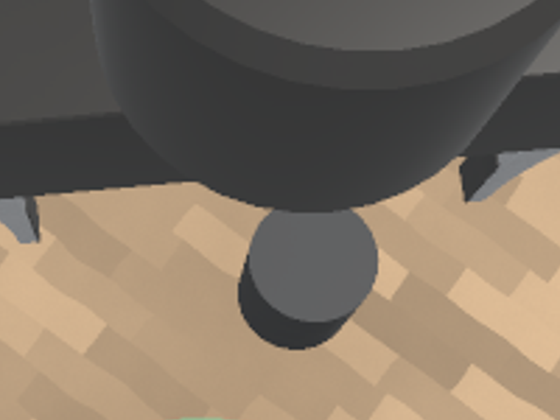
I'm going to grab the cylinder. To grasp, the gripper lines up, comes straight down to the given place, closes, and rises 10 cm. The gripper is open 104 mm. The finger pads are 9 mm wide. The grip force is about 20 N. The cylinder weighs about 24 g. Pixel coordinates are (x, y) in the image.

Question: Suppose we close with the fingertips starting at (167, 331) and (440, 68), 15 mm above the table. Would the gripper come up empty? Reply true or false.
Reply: true
